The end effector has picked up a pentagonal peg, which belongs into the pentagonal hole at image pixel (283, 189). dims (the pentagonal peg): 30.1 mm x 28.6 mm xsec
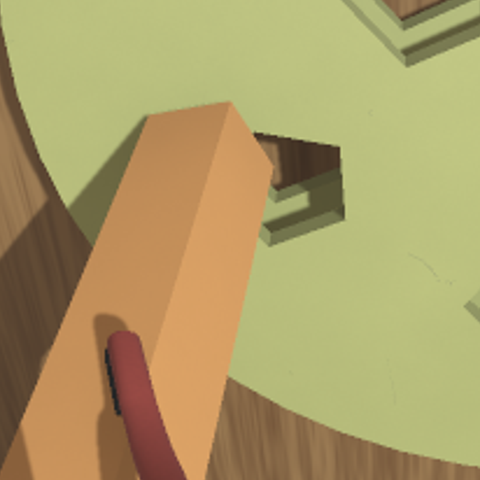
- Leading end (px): (202, 157)
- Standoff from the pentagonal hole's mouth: 0.0042 m

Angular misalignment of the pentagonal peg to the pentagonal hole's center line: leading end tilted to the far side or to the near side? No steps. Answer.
Near side

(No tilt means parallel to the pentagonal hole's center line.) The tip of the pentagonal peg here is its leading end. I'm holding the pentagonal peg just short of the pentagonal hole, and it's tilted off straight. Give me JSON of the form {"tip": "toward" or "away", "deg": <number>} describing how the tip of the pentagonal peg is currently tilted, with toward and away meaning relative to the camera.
{"tip": "toward", "deg": 6}
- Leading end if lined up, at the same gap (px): (282, 198)

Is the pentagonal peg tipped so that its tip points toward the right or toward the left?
Its tip points toward the right.

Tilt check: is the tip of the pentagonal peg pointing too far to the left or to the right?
right
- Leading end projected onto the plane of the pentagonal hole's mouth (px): (205, 149)

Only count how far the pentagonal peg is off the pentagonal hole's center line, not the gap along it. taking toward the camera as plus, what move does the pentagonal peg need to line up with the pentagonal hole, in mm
-7.0 mm

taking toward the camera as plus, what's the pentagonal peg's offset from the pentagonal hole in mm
+7.0 mm

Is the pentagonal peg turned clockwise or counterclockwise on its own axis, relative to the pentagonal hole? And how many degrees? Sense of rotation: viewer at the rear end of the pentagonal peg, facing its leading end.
22° counterclockwise

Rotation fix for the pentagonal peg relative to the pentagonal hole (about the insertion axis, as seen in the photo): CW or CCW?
CW
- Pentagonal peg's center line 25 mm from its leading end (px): (182, 221)
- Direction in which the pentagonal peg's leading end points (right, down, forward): [0.30, -0.66, 0.69]

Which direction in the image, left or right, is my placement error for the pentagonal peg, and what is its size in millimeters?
Left, 19.3 mm

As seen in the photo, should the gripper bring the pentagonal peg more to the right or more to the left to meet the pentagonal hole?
It should bring it more to the right.
